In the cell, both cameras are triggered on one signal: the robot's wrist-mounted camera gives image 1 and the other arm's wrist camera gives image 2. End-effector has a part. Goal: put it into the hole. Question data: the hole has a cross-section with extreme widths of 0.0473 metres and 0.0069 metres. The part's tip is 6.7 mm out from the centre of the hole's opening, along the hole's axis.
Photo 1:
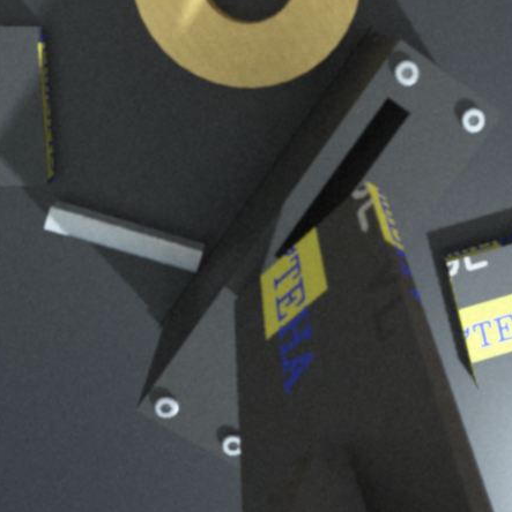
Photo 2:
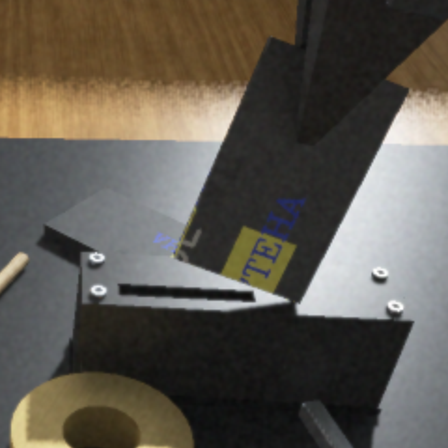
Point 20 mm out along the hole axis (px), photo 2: (196, 244)
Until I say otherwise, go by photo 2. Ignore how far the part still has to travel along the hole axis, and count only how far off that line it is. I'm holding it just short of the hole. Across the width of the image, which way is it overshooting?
To the right.
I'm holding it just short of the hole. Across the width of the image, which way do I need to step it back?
To the left.
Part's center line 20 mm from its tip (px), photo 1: (317, 317)
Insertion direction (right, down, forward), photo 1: [-0.08, -0.18, 0.98]
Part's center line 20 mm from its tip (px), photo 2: (261, 225)
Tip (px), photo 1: (305, 248)
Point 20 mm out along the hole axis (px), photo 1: (351, 211)
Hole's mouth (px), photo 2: (186, 293)
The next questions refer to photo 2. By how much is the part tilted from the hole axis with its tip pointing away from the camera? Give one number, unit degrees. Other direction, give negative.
-21
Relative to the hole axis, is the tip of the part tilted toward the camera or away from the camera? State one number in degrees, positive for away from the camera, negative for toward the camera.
-21
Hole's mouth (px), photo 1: (341, 185)
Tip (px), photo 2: (236, 279)
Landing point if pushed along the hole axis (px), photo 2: (232, 295)
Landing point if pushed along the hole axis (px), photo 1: (303, 237)
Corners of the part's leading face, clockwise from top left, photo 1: (233, 300), (366, 180), (383, 192), (251, 308)
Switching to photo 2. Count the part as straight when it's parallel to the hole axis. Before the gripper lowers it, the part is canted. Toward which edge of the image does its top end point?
Right
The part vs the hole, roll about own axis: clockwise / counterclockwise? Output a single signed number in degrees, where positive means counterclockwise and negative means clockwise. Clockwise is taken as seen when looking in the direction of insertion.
-5
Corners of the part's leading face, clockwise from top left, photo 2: (173, 254), (296, 299), (300, 304), (174, 259)
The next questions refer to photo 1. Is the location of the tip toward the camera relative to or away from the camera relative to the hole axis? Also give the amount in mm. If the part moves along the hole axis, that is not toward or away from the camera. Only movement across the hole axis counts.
11 mm away
